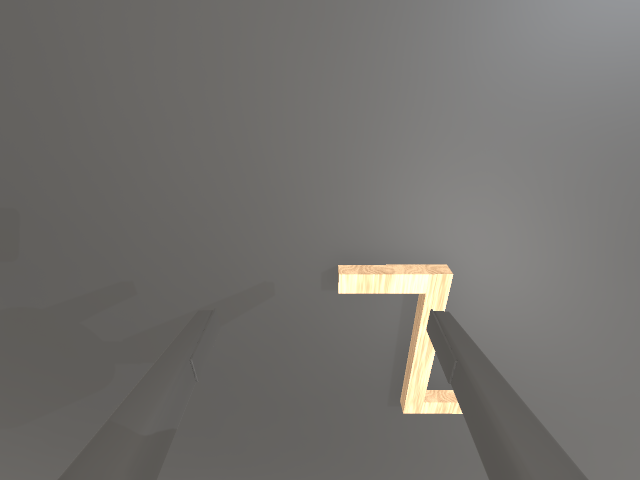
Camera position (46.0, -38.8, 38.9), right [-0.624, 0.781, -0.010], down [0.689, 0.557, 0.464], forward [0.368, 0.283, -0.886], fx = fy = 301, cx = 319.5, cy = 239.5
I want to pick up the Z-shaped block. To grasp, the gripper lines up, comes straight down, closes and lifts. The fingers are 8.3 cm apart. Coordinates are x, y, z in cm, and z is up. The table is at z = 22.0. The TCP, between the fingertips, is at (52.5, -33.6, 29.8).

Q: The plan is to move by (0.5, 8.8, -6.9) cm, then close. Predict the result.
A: It's held firmly, and lifts cleanly.
